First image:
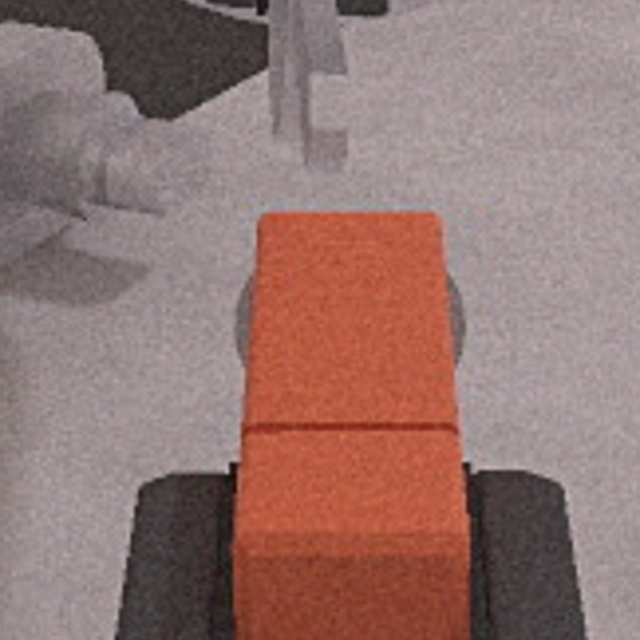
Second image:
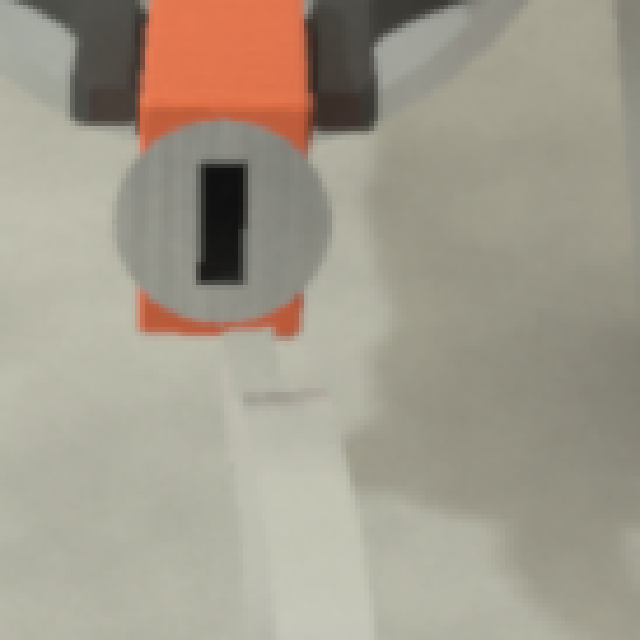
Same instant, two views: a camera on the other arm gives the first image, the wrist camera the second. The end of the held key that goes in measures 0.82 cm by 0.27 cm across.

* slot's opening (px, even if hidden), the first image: (349, 329)
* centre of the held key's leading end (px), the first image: (328, 143)
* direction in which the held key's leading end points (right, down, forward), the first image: [0.07, 0.47, -0.88]
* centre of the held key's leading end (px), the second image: (246, 374)
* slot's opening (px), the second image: (222, 223)
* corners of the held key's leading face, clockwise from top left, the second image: (221, 356), (269, 352), (271, 392), (223, 395)
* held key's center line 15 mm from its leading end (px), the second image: (267, 497)
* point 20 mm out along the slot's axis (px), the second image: (220, 351)
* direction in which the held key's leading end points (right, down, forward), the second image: [-0.07, -0.45, 0.89]
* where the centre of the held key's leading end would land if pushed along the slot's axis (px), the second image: (245, 206)
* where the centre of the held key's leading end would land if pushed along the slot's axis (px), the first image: (325, 312)

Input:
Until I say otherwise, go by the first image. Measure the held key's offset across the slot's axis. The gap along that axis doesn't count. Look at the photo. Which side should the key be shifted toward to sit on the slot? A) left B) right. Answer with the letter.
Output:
B

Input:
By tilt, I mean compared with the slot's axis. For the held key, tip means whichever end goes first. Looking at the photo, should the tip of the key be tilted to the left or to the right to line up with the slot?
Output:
To the left.

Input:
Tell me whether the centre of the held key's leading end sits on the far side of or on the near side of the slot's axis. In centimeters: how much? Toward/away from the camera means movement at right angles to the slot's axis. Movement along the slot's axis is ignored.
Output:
0.12 cm to the near side

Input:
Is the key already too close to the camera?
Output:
Yes

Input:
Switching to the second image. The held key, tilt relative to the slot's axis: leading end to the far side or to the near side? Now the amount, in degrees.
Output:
0 degrees

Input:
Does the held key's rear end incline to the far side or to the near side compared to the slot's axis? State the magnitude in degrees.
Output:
0 degrees
